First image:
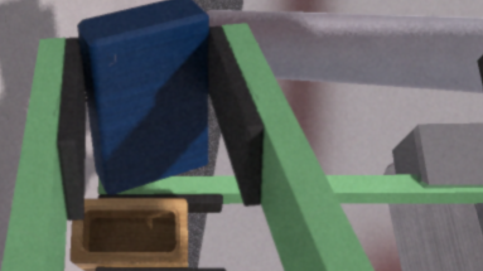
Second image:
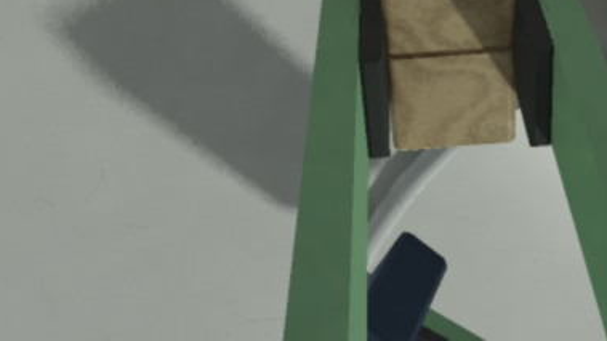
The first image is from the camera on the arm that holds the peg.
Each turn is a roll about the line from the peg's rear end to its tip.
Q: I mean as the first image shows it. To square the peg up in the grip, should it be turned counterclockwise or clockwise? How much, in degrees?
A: clockwise, 17 deg
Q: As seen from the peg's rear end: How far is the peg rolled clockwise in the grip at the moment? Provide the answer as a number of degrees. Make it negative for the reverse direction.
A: -17
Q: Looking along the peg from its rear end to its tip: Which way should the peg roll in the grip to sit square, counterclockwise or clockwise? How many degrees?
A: clockwise, 17 deg
